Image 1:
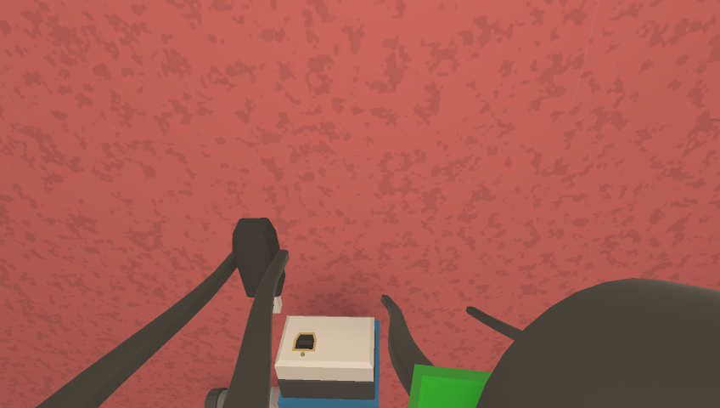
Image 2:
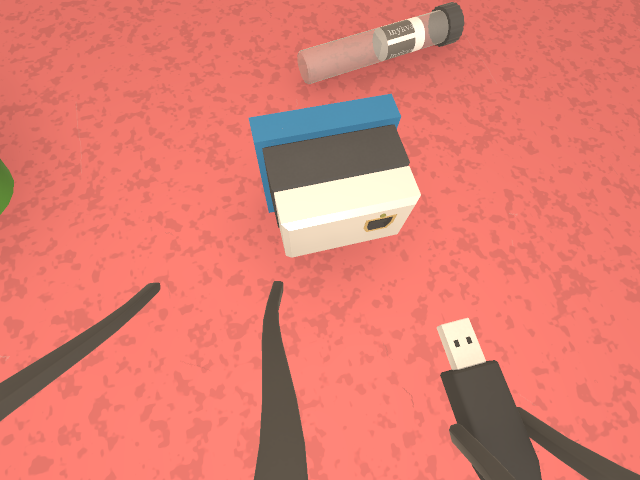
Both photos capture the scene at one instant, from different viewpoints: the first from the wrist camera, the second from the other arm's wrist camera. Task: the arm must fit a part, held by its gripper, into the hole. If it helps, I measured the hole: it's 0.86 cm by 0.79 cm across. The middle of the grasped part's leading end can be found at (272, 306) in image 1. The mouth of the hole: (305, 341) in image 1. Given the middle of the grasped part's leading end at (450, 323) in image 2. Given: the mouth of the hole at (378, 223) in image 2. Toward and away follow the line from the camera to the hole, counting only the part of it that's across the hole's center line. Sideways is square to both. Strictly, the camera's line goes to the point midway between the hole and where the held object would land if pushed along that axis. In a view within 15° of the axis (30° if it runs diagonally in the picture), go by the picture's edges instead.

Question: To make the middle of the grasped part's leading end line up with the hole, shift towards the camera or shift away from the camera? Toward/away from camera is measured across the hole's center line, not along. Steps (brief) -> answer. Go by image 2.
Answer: Image 2: tip at (450, 323), hole at (378, 223)
Image 1: tip at (272, 306), hole at (305, 341)
Let g be the gap along the axis, d the offset away from image 2's camera, and s the offset to the right in image 2
s ≈ 10.1 mm
In image 2 it looks 33.1 mm out along the axis: 0.93 g + 0.36 d - 0.02 s = 33.1
In image 1 it looks 16.4 mm out along the axis: 0.57 g + 0.82 d - 0.02 s = 16.4
Solving: g = 38.3 mm, d = -6.4 mm
Answer: Away

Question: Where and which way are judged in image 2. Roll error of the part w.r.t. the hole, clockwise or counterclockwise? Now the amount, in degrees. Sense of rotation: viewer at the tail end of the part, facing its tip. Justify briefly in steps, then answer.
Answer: Across its tip, its midline runs from (436, 326) to (463, 319)
Matched to the hole, that would run from (437, 326) to (463, 319)
So it's rolled about 2° counterclockwise
Answer: Counterclockwise, 2 deg
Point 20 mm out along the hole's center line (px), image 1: (300, 315)
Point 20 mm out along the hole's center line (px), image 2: (397, 278)
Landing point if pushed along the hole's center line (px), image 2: (405, 207)
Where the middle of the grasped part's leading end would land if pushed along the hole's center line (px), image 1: (286, 358)
